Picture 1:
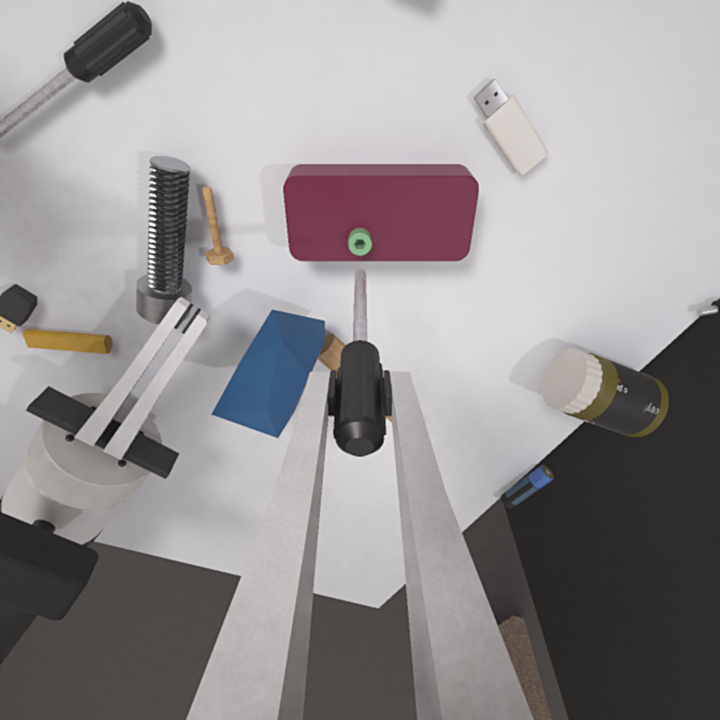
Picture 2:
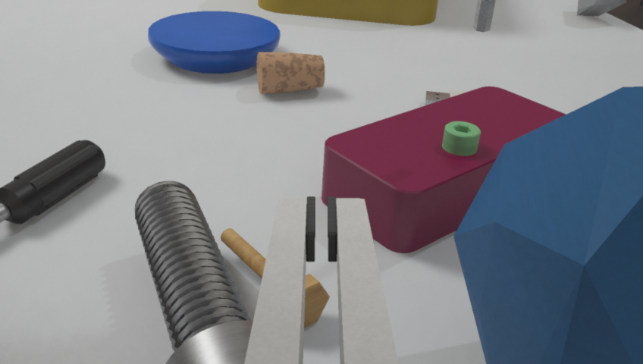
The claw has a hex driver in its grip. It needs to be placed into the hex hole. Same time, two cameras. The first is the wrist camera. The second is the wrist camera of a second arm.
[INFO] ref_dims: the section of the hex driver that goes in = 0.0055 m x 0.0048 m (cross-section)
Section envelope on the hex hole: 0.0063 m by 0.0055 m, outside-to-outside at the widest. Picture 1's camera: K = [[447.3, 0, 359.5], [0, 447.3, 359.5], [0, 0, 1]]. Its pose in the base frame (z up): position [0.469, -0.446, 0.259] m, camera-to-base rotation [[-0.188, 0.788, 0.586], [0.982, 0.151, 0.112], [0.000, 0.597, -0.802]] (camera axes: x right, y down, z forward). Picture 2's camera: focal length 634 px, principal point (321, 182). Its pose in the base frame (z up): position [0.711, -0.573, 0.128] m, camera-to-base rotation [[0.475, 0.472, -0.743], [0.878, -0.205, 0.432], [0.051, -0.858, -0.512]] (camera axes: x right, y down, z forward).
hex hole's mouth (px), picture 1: (360, 244)
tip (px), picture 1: (360, 274)
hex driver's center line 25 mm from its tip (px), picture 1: (360, 300)
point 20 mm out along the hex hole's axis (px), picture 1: (360, 260)
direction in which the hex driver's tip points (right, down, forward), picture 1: [0.00, -0.60, 0.80]
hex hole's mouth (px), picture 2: (463, 128)
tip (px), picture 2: (481, 29)
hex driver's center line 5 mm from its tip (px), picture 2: (484, 14)
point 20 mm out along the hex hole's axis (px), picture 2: (472, 74)
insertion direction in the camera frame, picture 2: [-0.05, 0.86, 0.51]
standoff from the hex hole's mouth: 35.4 mm
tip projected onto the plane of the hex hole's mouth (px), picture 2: (463, 128)
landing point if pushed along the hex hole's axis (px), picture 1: (360, 244)
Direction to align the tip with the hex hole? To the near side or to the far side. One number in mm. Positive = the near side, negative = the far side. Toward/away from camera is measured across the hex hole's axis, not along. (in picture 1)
-0.1
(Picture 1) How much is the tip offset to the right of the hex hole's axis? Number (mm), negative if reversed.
0.2
